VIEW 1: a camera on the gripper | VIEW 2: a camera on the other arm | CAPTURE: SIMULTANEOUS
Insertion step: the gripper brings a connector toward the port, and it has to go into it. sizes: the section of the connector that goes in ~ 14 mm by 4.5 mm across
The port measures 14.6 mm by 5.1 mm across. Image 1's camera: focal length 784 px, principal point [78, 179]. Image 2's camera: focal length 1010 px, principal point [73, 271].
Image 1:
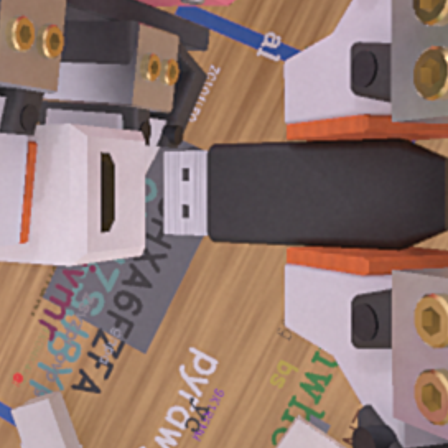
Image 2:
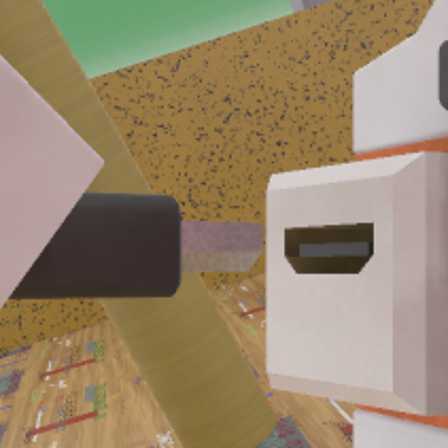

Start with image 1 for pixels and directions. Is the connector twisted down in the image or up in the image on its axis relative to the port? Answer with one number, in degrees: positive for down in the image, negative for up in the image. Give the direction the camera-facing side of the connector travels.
0
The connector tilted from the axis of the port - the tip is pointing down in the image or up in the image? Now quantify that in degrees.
0°
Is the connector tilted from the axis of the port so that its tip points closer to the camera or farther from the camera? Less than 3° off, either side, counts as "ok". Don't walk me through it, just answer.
ok
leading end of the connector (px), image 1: [169, 192]
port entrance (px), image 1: [107, 192]
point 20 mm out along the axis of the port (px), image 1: [209, 192]
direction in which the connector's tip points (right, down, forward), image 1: [-0.83, 0.00, 0.56]
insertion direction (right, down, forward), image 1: [-0.83, 0.00, 0.56]
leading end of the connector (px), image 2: [222, 248]
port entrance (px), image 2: [326, 249]
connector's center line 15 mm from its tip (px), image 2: [84, 247]
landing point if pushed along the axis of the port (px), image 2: [326, 249]
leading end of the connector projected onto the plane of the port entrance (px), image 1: [107, 192]
